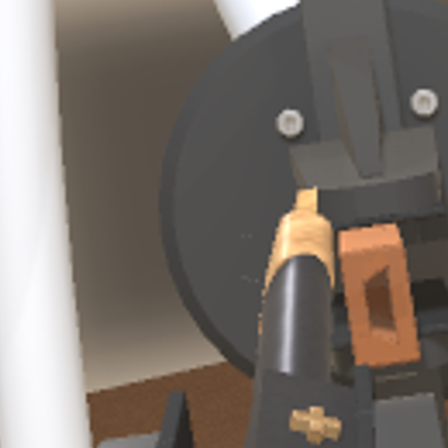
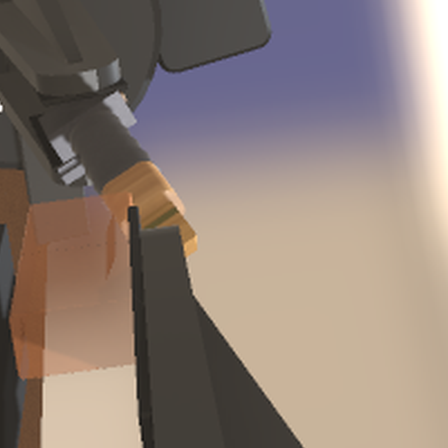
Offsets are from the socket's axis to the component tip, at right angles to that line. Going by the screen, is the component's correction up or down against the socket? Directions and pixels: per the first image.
The correction is down on the screen.
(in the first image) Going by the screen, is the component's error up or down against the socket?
The error is up on the screen.
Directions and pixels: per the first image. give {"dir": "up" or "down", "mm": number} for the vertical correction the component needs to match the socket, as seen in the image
{"dir": "down", "mm": 10.6}
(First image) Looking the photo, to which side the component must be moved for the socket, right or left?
Right
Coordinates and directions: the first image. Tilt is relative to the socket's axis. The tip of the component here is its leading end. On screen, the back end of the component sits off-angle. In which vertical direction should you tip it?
Up
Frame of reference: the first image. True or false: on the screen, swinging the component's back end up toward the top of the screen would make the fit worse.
False
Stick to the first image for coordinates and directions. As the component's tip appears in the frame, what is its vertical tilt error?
Tip tilted up
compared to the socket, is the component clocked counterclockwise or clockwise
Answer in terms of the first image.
clockwise
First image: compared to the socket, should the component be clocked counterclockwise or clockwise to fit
counterclockwise
